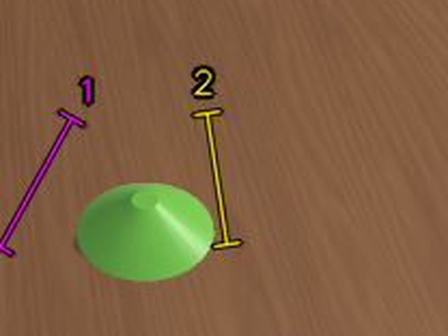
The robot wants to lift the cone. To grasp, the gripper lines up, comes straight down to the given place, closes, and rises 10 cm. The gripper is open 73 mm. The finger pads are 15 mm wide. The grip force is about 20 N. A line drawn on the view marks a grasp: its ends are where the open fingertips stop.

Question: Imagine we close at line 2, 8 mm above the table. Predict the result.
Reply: The fingers miss it, and close on air.
